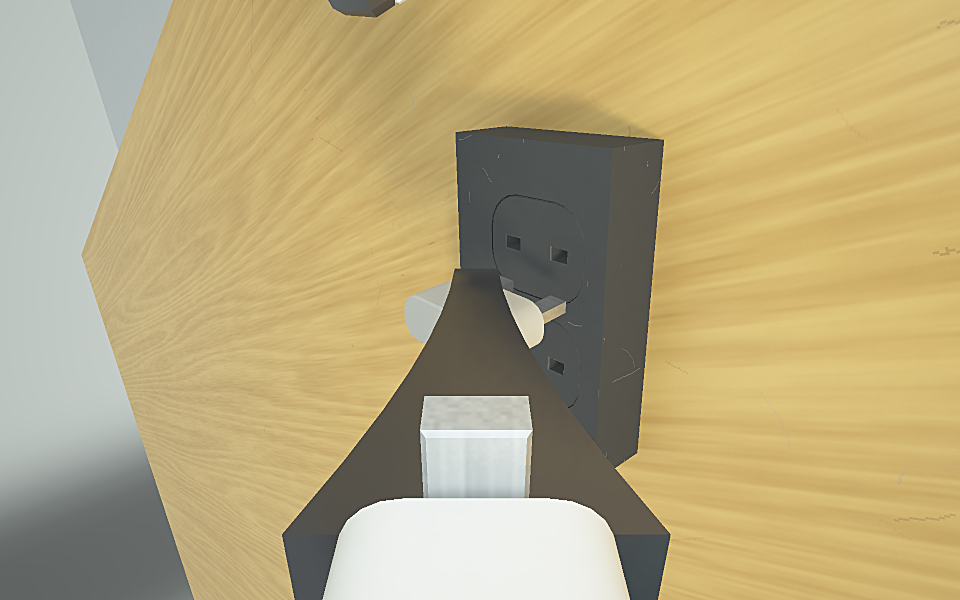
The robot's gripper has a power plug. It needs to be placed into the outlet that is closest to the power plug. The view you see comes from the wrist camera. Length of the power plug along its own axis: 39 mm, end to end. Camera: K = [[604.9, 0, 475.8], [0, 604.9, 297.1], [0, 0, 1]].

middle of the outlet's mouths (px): [534, 249]
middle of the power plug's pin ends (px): [532, 292]
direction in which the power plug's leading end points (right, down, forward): [0.70, -0.30, 0.65]
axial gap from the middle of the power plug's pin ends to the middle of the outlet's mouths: 11.5 mm
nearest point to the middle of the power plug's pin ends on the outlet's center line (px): [510, 256]
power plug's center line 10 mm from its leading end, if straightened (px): [510, 300]
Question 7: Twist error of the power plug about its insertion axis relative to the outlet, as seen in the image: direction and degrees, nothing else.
clockwise 4.7°
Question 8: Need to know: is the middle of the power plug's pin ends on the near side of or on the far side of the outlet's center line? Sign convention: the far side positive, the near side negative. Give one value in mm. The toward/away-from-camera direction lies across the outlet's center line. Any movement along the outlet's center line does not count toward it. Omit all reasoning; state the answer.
-4.5
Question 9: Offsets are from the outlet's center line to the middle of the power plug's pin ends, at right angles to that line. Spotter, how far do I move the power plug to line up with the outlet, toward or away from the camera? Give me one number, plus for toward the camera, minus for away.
-4.5 mm
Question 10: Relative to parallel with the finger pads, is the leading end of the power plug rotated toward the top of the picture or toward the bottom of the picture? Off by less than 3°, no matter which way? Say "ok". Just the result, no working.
ok
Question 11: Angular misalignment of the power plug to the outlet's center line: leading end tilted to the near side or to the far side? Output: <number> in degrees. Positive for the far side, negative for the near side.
3.5
